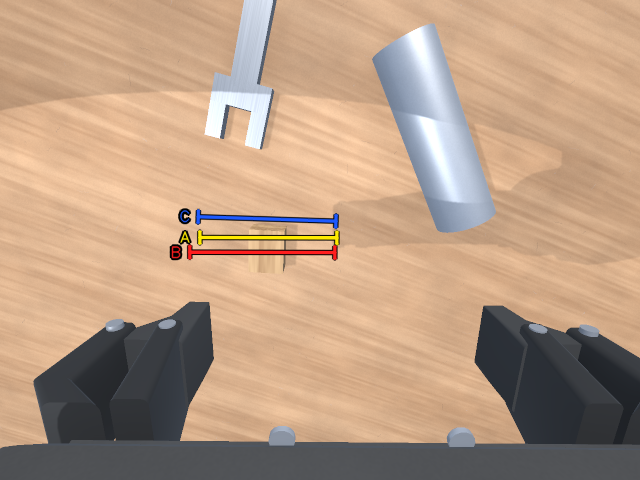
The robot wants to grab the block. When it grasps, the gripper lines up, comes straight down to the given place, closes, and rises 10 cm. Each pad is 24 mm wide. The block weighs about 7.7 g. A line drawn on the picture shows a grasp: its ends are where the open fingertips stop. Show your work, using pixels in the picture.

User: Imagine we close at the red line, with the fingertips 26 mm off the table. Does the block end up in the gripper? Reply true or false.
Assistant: Open fingertips: (189, 252) and (334, 252)
Way in: clear.
Between the pads: nothing. They close 8 mm short of it.
Answer: false
